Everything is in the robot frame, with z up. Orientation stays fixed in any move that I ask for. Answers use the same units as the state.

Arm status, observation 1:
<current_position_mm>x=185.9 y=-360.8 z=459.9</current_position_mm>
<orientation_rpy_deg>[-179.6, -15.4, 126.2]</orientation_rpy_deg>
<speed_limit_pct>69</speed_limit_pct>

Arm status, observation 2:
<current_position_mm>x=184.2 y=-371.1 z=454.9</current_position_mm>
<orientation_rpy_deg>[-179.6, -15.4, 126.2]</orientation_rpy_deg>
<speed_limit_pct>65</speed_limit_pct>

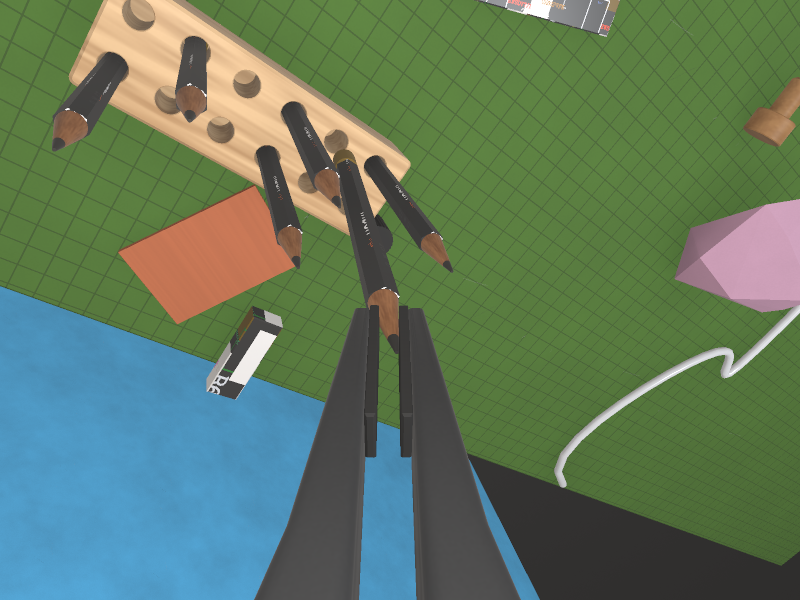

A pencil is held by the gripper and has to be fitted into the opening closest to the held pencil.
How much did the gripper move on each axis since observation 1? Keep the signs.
x=-1.7 y=-10.3 z=-5.0
